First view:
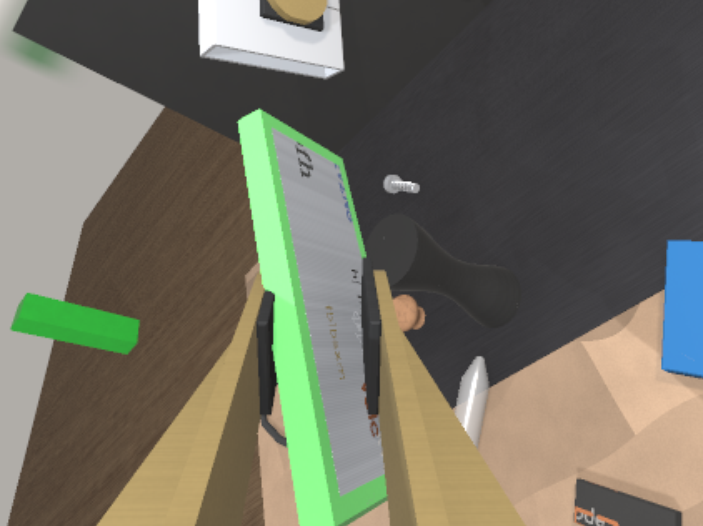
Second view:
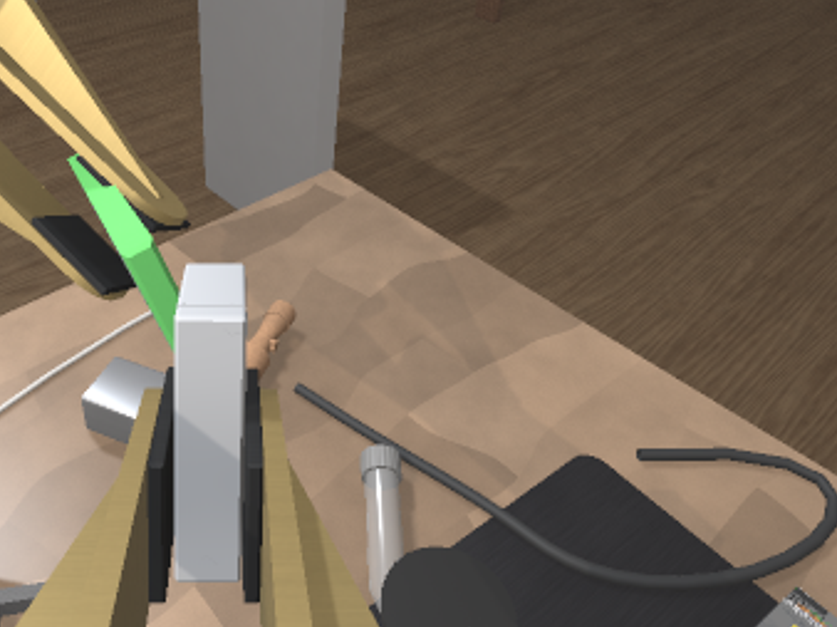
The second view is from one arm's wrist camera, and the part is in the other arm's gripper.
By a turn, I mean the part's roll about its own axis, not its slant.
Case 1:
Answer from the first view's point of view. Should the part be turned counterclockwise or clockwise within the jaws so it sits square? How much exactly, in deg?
31° clockwise

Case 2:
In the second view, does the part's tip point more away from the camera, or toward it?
Toward
